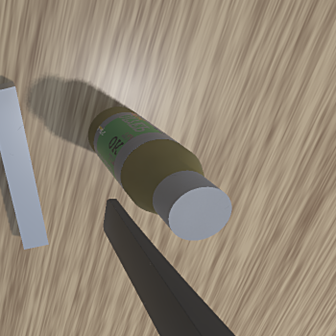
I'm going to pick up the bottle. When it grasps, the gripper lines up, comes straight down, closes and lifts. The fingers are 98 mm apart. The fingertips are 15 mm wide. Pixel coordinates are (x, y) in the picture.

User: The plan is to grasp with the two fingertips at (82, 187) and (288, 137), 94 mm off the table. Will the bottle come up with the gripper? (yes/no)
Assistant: no
